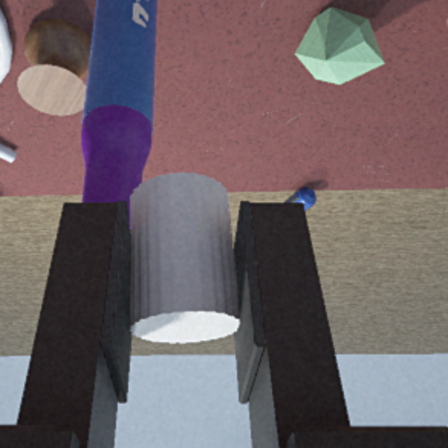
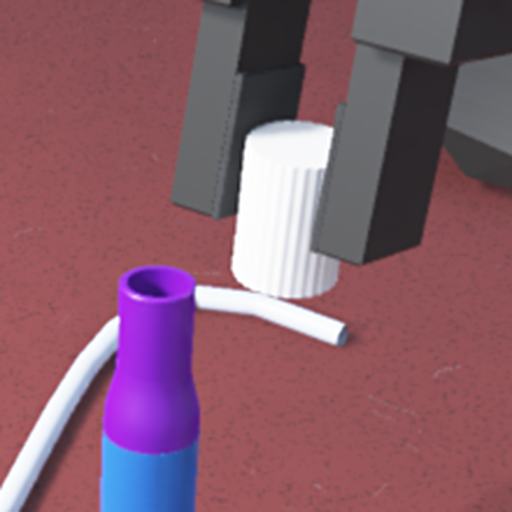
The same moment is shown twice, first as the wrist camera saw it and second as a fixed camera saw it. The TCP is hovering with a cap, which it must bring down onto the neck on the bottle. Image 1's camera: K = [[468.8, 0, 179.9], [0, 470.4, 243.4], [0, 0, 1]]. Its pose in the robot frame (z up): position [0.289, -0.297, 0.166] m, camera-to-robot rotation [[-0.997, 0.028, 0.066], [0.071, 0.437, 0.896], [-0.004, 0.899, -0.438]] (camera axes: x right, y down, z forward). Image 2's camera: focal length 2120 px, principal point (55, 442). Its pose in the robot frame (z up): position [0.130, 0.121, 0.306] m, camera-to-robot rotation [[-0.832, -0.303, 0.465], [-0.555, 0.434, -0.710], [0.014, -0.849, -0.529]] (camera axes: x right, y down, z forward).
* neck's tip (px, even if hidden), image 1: (109, 237)
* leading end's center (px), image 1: (179, 200)
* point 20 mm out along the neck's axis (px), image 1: (102, 316)
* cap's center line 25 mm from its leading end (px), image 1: (185, 315)
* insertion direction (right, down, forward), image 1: [0.00, -0.90, 0.44]
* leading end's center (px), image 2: (285, 272)
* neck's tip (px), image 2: (157, 282)
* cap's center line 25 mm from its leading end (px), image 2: (299, 156)
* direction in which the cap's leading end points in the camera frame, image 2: [-0.05, 0.83, 0.55]
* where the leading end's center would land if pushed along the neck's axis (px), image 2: (285, 274)
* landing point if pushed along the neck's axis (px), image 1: (179, 197)

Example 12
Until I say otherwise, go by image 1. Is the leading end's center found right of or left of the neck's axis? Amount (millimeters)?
right, 15.5 mm

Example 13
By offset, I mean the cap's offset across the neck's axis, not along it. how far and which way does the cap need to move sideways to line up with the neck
15.5 mm left

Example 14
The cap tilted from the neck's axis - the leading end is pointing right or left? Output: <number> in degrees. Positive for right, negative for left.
-3

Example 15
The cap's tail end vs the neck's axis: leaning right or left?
right

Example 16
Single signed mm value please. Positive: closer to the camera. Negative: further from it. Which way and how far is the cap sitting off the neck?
20.1

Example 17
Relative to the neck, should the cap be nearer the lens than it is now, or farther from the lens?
Farther

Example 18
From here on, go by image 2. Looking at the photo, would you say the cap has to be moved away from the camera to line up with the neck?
No
